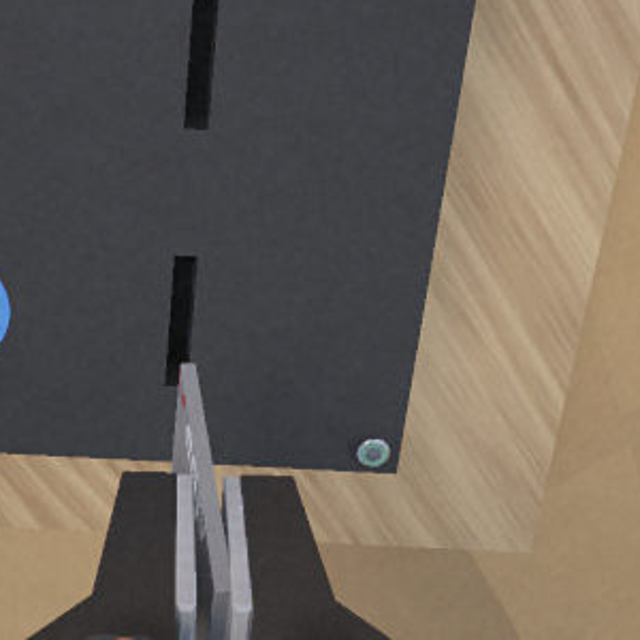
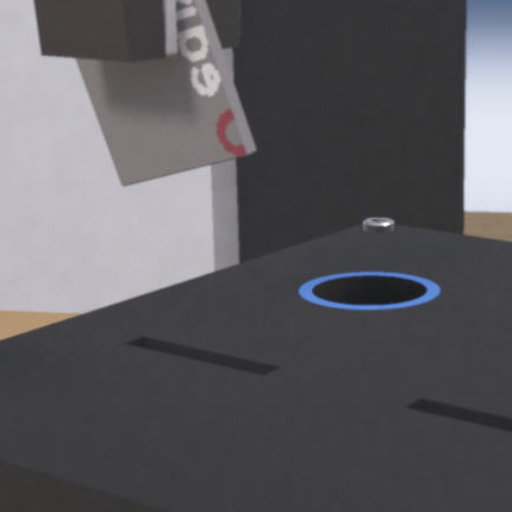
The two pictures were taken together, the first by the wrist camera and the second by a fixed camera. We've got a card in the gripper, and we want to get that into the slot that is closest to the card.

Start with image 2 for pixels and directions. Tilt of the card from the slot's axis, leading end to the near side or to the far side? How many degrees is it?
Near side, 5°
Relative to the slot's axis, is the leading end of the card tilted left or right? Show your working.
Leading end at (187, 169)
10 mm back along its center line: (162, 100)
If it were straight, that would be at (184, 97)
The difference has a component of 21.9 px left
At about 7.44 px/mm, that's 21.9 / 7.44 = 2.9 mm
Its back end leans asin(2.9 / 10) = 17° that way, so its leading end points right
Answer: Right
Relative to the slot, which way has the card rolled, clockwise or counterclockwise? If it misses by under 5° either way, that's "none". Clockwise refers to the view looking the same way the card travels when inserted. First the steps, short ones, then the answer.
Across its leading end, its midline runs from (127, 184) to (252, 153)
Matched to the slot, that would run from (128, 184) to (251, 154)
So it's rolled about 1° counterclockwise
Answer: none
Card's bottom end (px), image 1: (182, 418)
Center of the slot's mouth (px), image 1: (180, 322)
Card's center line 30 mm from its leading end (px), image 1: (212, 629)
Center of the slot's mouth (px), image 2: (200, 355)
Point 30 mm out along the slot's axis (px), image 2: (192, 145)
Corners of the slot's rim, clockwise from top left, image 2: (123, 343), (143, 336), (282, 367), (263, 375)
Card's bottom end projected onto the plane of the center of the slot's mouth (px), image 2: (195, 354)
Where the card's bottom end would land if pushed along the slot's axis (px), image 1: (181, 327)
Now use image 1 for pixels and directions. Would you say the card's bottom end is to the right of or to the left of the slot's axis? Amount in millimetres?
Right, 0.2 mm
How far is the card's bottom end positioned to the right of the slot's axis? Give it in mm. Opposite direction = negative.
+0.2
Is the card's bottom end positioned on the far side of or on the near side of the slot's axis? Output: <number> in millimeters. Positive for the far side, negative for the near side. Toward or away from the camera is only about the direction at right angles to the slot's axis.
+0.9
